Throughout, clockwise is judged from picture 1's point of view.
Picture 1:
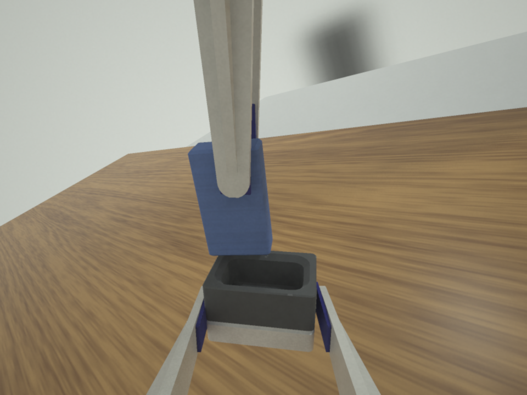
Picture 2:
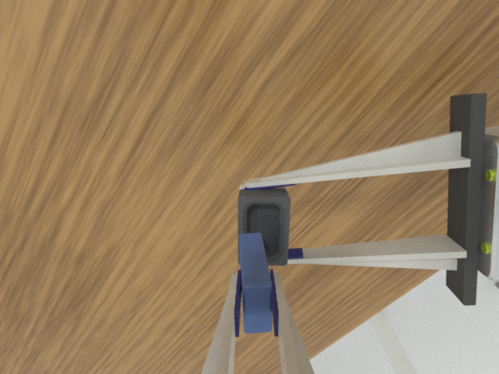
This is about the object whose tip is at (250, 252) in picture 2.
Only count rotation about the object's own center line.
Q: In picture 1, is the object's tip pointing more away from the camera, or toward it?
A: away

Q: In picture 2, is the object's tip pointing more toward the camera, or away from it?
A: away
